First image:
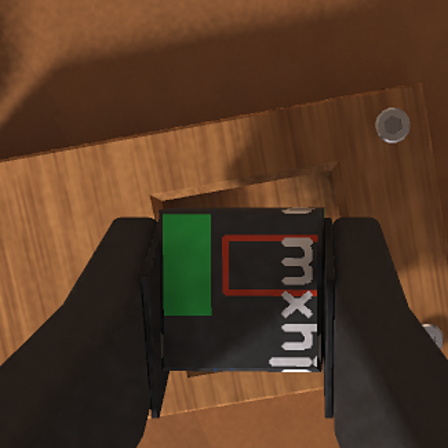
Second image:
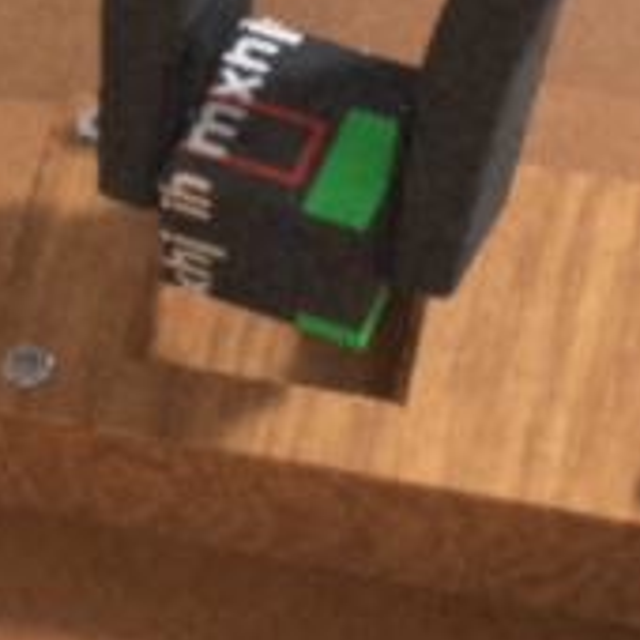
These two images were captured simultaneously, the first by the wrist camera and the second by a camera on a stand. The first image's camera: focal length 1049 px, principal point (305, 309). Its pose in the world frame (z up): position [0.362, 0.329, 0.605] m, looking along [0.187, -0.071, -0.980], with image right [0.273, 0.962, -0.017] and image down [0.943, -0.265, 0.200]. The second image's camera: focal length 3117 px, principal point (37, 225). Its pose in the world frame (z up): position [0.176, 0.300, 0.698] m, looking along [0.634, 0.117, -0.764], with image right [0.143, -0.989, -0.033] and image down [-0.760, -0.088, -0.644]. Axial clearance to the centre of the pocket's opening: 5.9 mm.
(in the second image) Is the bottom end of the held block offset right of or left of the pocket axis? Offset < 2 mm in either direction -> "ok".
ok
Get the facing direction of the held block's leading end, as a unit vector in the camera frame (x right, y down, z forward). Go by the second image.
[0.05, 0.58, 0.82]
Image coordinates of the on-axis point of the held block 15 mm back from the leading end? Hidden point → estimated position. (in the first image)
(243, 288)
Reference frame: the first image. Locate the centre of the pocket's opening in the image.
(261, 271)
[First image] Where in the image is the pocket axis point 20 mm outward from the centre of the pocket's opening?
(253, 295)
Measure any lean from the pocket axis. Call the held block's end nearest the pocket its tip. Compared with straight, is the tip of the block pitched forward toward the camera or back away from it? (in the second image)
The tip is pitched back away from the camera.
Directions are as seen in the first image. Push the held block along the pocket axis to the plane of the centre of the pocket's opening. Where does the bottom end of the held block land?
(255, 272)
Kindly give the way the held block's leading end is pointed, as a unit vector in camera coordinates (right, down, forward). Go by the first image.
[0.03, -0.11, 0.99]
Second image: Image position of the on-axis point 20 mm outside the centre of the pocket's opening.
(294, 147)
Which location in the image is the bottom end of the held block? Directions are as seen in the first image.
(252, 278)
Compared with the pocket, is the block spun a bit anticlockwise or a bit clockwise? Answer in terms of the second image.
clockwise
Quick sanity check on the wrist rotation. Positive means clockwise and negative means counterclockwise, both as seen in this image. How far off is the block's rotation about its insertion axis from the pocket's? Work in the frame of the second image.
10°
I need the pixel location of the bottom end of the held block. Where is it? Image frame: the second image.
(300, 238)
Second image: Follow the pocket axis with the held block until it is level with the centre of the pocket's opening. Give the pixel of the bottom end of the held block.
(298, 274)
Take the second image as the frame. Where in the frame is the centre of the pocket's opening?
(288, 272)
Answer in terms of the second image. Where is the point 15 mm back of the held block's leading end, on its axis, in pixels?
(302, 152)
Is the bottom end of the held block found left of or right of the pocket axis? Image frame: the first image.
Left
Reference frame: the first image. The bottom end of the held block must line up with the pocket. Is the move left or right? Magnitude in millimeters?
Right, 1.0 mm
